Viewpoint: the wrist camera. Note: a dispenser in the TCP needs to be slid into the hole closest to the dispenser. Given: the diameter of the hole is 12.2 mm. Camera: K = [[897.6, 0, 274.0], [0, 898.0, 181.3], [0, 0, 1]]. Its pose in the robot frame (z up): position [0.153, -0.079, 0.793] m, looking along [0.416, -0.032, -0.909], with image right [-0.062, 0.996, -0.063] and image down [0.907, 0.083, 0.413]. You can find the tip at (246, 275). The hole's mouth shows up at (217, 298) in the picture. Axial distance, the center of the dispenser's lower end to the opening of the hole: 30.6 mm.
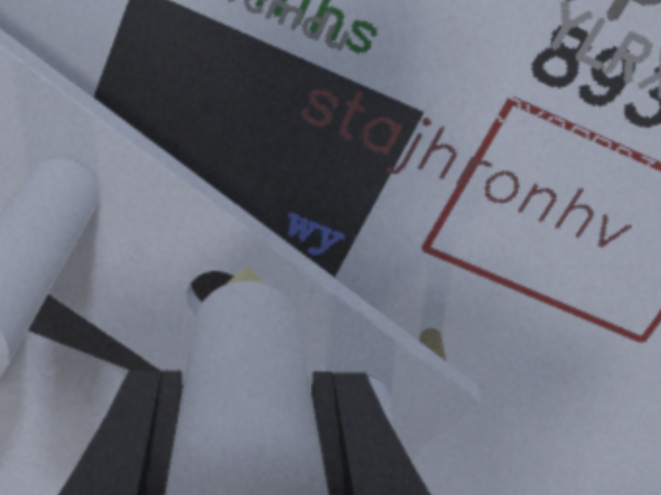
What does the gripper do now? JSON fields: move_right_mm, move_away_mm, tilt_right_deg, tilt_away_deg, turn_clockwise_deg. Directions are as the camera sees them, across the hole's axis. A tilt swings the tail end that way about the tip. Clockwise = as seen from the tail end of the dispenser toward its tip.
{"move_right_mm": -4.0, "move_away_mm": 24.6, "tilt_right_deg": -3, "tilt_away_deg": 14, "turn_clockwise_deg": 0}
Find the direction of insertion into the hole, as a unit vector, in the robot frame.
[0.00, 0.00, -1.00]
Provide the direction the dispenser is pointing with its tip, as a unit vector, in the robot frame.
[0.24, -0.08, -0.97]
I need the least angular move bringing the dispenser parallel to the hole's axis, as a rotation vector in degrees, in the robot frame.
[5, 14, 0]
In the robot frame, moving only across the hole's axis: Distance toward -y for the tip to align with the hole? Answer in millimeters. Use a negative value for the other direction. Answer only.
7.3
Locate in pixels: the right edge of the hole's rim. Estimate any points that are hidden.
(248, 304)
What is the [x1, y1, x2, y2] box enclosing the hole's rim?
[186, 270, 248, 324]
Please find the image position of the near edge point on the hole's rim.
(222, 271)
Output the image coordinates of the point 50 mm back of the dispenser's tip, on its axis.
(246, 426)
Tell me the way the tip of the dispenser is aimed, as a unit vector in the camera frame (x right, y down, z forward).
[-0.03, -0.19, 0.98]
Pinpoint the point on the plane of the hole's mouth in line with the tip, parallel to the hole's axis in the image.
(261, 189)
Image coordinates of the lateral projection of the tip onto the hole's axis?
(194, 398)
